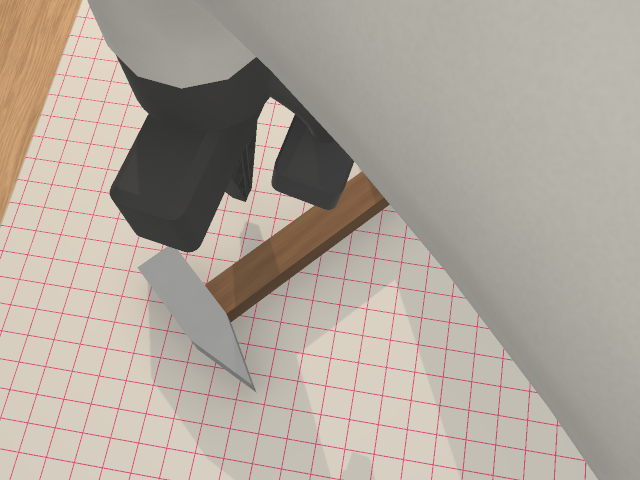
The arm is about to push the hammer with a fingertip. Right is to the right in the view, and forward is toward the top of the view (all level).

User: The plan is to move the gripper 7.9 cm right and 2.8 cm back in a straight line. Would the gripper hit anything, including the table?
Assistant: Yes.
